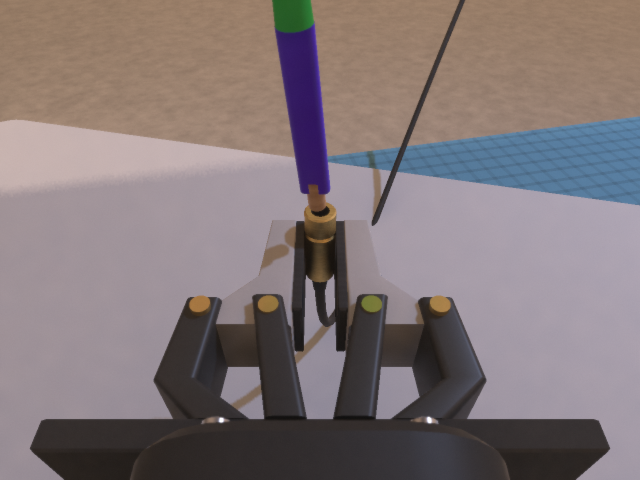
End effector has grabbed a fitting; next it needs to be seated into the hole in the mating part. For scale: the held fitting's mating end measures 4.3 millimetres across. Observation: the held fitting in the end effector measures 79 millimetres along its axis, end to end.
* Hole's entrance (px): [320, 210]
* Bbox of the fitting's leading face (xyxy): [308, 199, 326, 211]
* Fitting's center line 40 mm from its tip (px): [297, 47]
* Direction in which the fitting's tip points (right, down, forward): [0.09, 0.67, 0.73]
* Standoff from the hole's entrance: 3.8 mm
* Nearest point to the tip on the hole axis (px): [320, 198]
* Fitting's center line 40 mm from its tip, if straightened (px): [317, 40]
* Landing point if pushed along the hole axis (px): [317, 217]
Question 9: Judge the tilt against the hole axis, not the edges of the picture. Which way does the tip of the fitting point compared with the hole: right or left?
Right
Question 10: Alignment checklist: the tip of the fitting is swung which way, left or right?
right
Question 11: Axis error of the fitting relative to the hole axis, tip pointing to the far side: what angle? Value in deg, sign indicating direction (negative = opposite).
+3.7
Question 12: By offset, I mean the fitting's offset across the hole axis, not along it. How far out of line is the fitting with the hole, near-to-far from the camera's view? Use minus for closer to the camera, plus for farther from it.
-2.6 mm
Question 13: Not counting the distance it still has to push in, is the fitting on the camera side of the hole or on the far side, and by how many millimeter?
On the camera side, 2.6 mm.
